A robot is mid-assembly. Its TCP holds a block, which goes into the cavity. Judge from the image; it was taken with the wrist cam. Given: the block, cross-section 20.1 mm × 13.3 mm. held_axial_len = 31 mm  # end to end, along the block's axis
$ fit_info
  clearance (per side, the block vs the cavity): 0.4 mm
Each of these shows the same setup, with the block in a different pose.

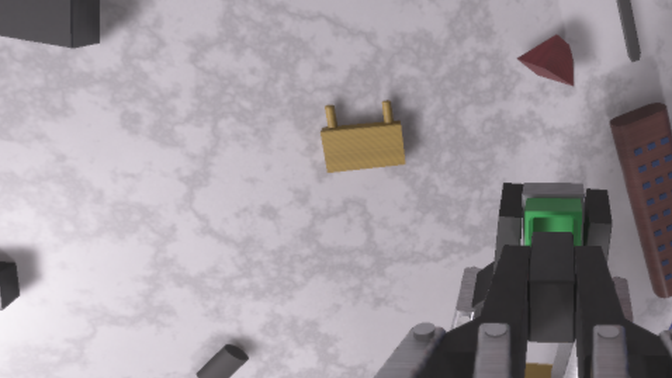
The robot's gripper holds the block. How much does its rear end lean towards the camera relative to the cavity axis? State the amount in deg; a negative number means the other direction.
0.0

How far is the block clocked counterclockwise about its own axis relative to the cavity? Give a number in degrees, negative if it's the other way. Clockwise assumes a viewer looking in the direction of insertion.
0.0

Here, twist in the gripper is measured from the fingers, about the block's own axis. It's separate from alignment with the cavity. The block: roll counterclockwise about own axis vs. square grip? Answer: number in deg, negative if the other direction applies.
0.0

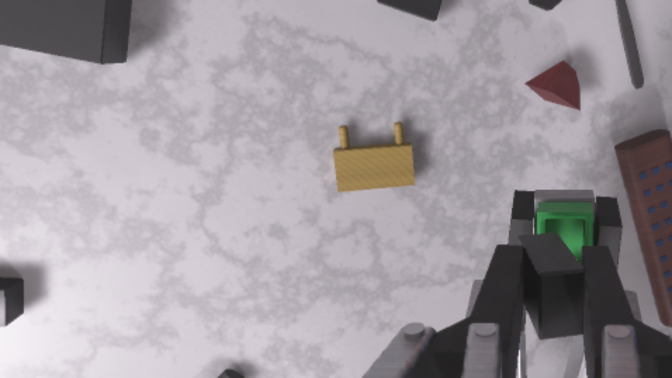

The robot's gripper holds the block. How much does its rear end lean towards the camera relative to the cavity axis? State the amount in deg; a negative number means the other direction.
+0.7

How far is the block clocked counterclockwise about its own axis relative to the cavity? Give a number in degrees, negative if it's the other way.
0.0

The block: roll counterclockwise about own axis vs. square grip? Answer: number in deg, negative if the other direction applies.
+0.1

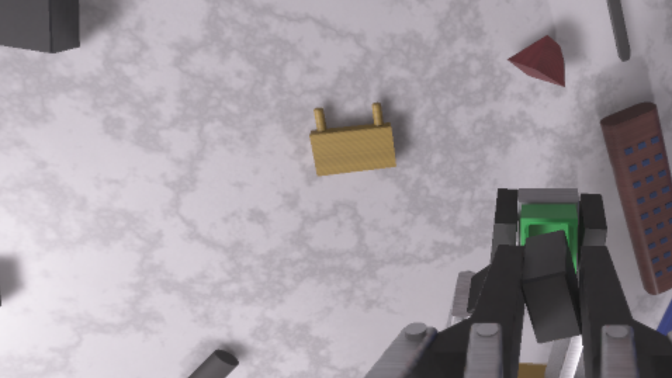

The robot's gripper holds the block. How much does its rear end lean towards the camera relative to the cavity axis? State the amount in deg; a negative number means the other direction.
+4.8

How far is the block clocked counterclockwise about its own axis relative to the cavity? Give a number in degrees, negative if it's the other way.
+14.7

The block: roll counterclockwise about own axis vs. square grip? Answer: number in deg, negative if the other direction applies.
+14.7

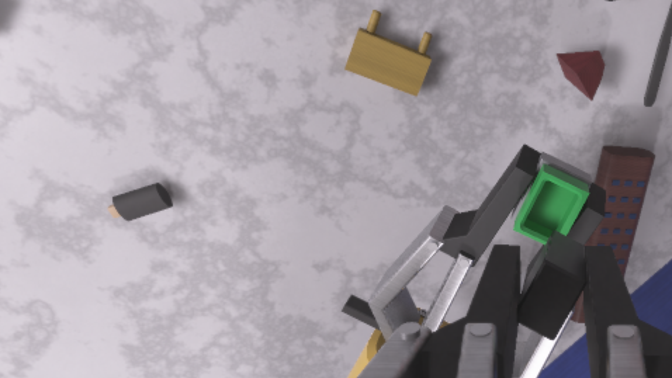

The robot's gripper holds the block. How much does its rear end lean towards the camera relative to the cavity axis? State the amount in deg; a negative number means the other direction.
+6.4

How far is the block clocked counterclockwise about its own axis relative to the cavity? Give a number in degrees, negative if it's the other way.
-0.8

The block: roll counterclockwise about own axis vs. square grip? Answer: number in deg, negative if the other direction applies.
-27.2

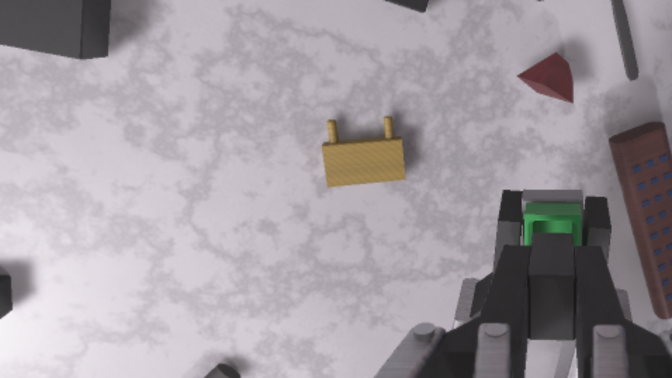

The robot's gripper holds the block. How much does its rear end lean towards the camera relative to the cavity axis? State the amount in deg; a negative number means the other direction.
0.0

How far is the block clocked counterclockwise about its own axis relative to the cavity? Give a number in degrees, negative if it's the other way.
0.0

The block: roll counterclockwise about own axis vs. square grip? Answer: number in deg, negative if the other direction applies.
0.0
